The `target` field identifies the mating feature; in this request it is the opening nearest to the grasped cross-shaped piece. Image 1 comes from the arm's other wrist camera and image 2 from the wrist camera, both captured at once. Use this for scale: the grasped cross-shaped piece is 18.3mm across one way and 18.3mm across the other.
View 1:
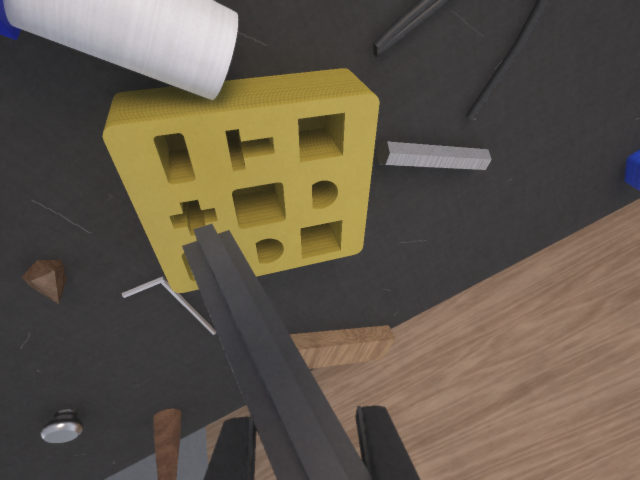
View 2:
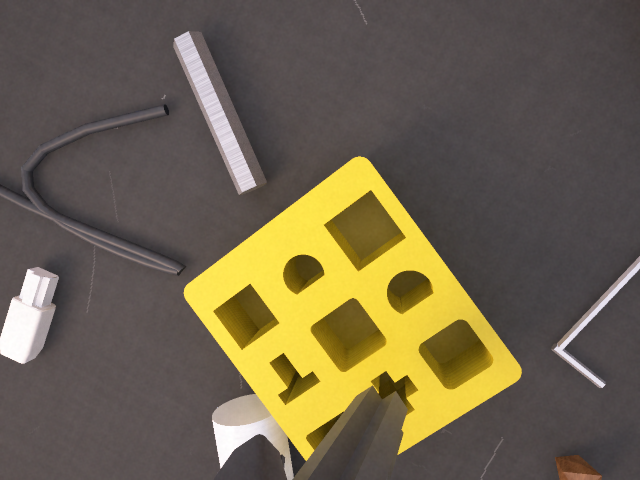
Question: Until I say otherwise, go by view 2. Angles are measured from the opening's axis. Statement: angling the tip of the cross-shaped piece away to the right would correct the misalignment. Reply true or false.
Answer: false

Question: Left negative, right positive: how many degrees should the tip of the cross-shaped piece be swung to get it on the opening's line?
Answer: -8°

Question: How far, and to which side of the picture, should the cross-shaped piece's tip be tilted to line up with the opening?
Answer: 8° to the left

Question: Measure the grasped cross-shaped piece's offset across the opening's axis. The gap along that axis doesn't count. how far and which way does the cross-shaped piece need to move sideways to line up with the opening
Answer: 5 mm right

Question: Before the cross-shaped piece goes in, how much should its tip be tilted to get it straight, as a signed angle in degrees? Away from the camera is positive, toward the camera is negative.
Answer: -10°

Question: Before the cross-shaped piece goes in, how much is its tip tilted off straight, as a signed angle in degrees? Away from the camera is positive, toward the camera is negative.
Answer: +10°

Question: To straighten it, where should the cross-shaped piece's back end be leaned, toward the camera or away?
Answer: It should be leaned away from the camera.

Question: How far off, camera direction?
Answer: 3 mm too close to the camera.

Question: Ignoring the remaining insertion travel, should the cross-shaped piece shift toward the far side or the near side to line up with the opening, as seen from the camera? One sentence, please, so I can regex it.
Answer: It should shift toward the far side.
